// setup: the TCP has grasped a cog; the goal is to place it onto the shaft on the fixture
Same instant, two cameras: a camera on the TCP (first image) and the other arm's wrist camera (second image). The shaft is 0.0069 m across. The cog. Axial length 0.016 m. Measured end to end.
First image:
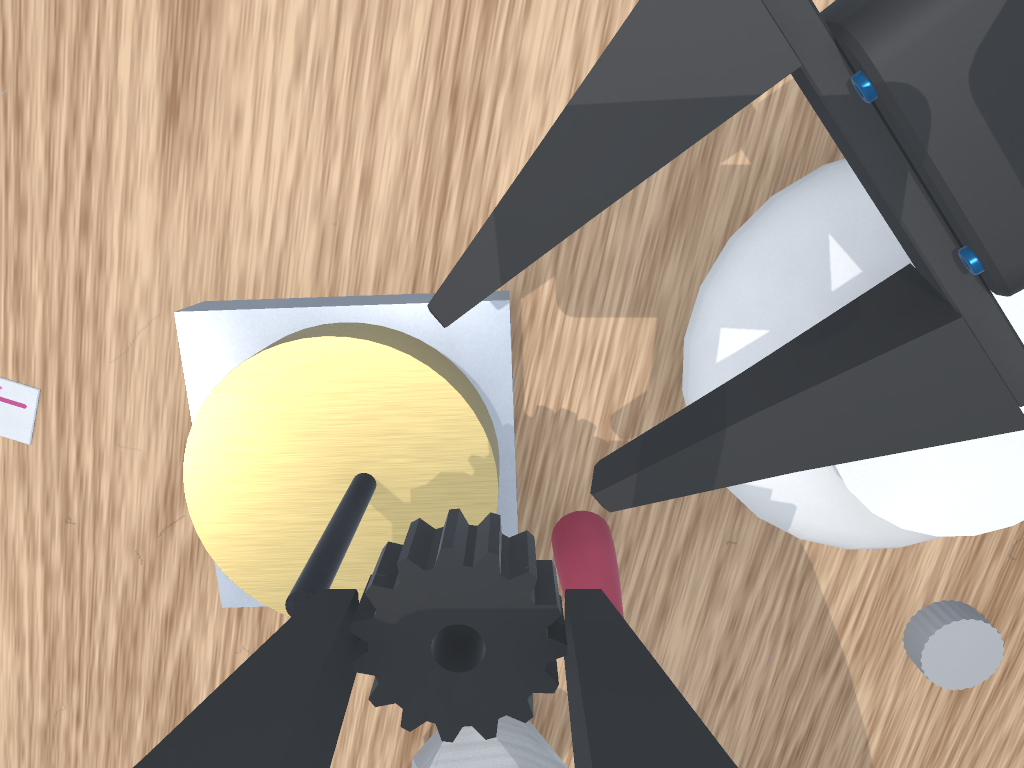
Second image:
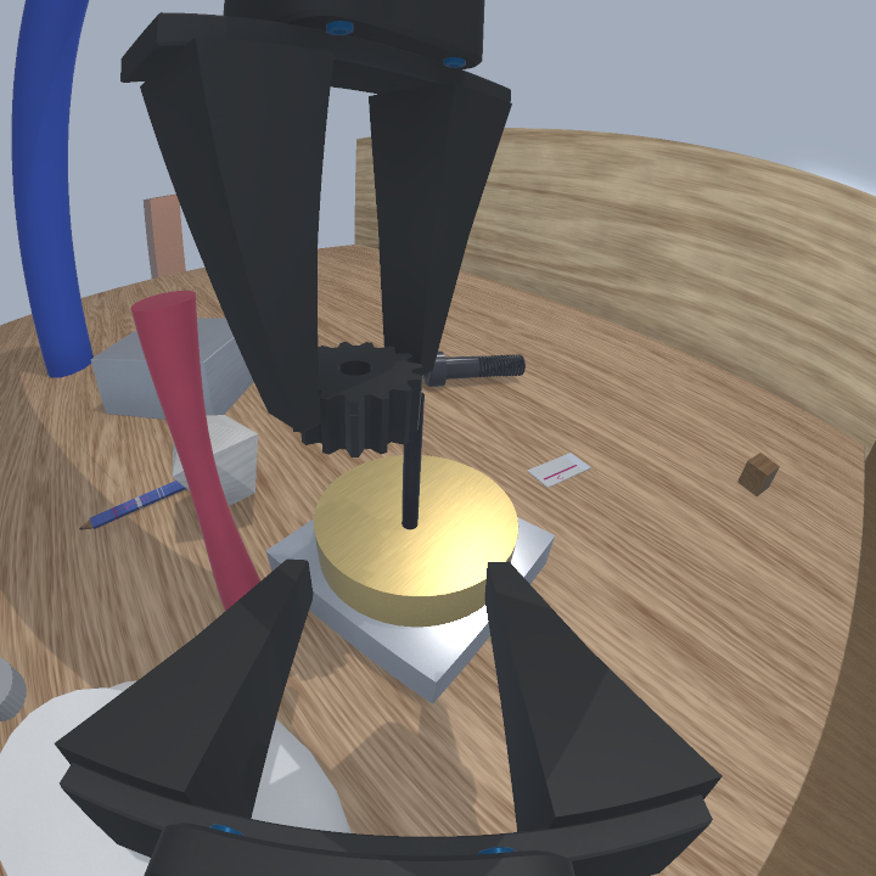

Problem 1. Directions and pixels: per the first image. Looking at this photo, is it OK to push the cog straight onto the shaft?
No. Swing the cog's rear end 2° away from the camera, pivoting on its leading end. Shift the cog 29.3 mm left and 16.2 mm away from the camera. Then guide it straight on.
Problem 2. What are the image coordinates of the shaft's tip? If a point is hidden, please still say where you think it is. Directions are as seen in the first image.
(302, 606)
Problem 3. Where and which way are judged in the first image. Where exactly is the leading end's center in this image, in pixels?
(464, 598)
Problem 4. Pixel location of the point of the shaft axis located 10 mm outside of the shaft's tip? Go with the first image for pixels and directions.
(287, 636)
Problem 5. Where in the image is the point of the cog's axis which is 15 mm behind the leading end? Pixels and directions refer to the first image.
(458, 645)
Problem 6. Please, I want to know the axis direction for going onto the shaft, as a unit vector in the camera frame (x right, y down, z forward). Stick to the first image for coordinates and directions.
[0.00, -0.26, 0.97]
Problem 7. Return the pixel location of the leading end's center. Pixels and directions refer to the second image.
(355, 418)
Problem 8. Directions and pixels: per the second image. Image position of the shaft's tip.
(414, 395)
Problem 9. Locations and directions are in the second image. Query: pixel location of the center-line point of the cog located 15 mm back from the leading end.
(355, 370)
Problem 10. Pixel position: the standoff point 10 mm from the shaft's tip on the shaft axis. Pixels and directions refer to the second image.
(415, 368)
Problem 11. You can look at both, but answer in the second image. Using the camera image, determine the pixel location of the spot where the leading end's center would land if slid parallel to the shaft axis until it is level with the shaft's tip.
(356, 439)
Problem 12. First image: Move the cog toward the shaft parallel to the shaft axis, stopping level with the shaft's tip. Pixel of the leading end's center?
(467, 578)
